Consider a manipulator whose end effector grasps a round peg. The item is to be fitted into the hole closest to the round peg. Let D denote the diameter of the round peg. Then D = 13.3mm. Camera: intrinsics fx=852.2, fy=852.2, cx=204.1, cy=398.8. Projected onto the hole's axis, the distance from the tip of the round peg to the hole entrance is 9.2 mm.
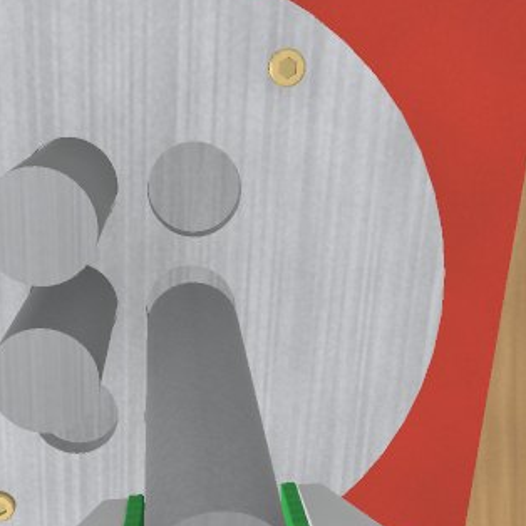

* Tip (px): x=192, y=325
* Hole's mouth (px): x=190, y=309
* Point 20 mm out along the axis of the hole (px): x=194, y=349
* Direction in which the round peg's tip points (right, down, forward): [-0.05, -0.46, 0.89]
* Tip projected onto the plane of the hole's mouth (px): x=191, y=308
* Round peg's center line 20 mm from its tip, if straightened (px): x=196, y=371
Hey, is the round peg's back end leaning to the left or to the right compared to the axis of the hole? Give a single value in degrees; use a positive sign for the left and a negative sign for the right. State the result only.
0
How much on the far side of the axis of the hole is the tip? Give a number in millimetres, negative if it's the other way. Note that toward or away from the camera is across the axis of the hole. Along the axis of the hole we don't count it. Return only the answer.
-0.1
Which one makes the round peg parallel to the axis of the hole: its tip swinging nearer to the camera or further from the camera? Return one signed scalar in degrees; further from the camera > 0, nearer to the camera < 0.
+6
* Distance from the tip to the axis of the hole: 0.2 mm
